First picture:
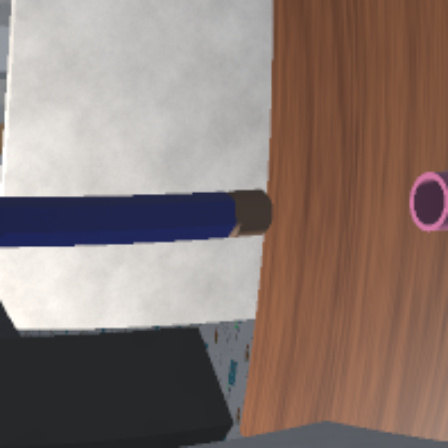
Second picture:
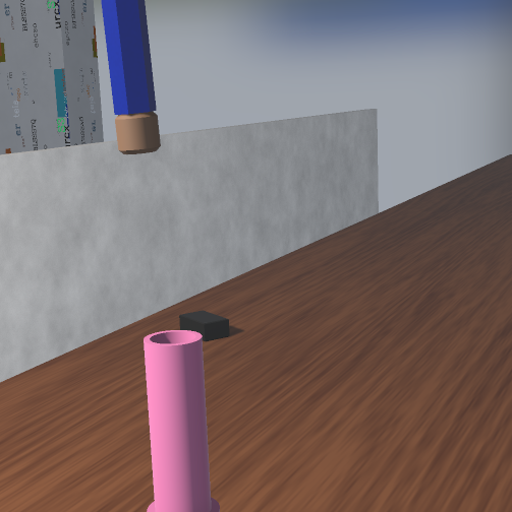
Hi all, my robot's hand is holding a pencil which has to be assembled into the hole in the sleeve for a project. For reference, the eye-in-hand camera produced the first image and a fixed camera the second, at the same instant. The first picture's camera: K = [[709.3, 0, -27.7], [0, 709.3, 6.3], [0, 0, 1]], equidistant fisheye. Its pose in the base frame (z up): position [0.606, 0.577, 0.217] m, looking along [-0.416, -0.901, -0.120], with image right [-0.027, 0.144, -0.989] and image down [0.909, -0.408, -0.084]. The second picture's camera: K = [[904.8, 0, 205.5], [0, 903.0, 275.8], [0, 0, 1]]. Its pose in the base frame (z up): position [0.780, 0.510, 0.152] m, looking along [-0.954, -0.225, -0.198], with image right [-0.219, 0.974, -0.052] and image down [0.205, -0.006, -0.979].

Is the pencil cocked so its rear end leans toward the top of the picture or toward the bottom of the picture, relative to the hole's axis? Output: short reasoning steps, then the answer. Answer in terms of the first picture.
Leading end at [264, 211]
50 mm back along its center line: [21, 221]
If it were straight, that would be at [23, 211]
The difference has a component of 10.4 px toward the bottom of the picture
At about 5.43 px/mm, that's 10.4 / 5.43 = 1.9 mm
Its rear end leans asin(1.9 / 50) = 2° that way, so its leading end points toward the top of the picture
Answer: down
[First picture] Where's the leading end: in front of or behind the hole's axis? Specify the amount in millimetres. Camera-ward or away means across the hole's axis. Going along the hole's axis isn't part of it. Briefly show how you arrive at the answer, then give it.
The first picture: leading end at [264, 211], hole at [428, 201]
The second picture: leading end at [140, 152], hole at [172, 337]
Let g be the gap along the axis, d the offset away from the first picture's camera, and s the offset downward in the first picture
s ≈ 0.2 mm
In the first picture it looks 33.7 mm out along the axis: 0.72 g + 0.7 d = 33.7
In the second picture it looks -4.7 mm across the axis (right is positive): -0.91 d - 0.41 s = -4.7
Solving: g = 41.9 mm, d = 5.1 mm
Answer: 5.1 mm behind
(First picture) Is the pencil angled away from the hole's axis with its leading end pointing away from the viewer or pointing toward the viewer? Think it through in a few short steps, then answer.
Leading end at [264, 211]
50 mm back along its center line: [21, 221]
If it were straight, that would be at [23, 211]
The difference has a component of 1.9 px away from the viewer
At about 1.13 px/mm, that's 1.9 / 1.13 = 1.7 mm
Its rear end leans asin(1.7 / 50) = 2° that way, so its leading end points toward the viewer
Answer: toward
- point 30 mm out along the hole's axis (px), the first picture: [326, 208]
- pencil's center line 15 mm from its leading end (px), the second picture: [132, 83]
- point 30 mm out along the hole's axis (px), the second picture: [164, 206]
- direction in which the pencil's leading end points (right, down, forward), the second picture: [0.10, 0.97, 0.22]
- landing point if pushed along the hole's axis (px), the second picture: [152, 336]
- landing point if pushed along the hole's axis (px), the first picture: [414, 203]
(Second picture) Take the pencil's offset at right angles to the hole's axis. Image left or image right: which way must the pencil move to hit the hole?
Image right
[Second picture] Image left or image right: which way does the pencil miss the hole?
Image left
